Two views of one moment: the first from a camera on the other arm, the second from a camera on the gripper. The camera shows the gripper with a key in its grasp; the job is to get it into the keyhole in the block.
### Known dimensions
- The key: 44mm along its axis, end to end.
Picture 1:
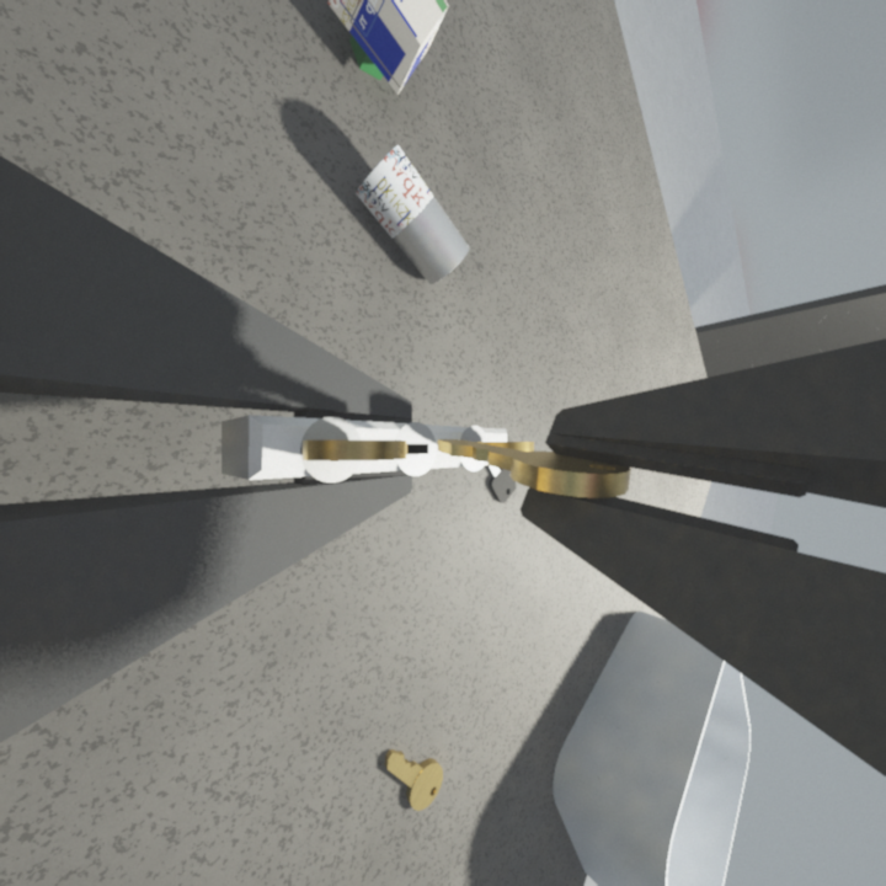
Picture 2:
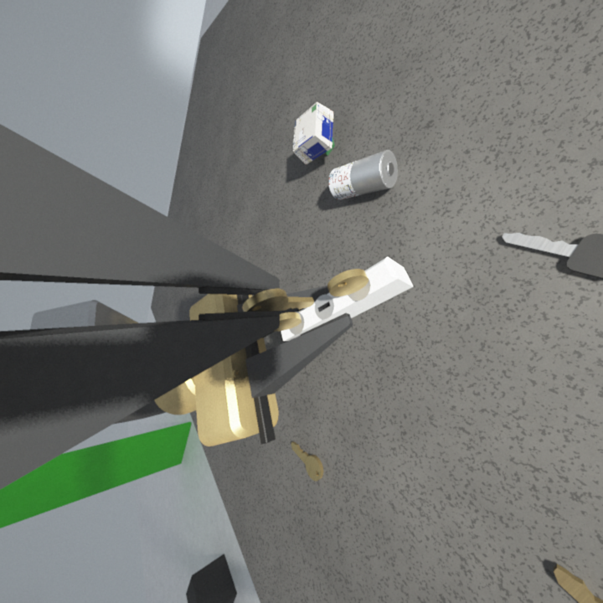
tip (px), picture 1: (441, 444)
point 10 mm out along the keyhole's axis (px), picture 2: (313, 304)
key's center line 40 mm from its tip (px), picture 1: (602, 478)
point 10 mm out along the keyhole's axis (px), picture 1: (441, 448)
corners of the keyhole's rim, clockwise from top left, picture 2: (317, 307), (329, 301), (330, 305), (319, 312)
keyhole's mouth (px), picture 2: (324, 306)
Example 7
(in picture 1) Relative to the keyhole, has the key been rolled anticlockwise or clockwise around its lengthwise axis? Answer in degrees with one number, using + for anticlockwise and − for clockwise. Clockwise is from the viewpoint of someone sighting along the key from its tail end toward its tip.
4
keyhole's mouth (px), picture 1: (416, 448)
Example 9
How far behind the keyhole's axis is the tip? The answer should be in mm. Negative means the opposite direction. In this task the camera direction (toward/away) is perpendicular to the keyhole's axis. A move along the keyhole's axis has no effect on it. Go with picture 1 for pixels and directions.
-0.8
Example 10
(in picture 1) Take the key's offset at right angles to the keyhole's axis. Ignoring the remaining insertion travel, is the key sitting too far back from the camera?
No.
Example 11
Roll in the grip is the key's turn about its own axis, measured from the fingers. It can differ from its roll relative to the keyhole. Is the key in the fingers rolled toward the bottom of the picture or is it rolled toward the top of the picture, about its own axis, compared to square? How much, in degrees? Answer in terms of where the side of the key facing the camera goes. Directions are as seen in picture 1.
down, 30°
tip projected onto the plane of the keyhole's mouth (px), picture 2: (322, 305)
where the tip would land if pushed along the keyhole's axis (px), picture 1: (414, 444)
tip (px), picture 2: (310, 303)
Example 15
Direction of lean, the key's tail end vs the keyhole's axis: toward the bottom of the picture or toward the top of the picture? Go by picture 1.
down
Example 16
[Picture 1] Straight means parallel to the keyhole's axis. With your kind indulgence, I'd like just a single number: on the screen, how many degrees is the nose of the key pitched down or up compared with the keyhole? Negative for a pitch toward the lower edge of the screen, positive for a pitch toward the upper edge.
+9°
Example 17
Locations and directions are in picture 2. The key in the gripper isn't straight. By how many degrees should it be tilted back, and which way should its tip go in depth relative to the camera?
5°, tip toward the camera
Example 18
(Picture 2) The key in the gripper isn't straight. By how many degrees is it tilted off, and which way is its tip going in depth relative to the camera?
5°, tip away from the camera
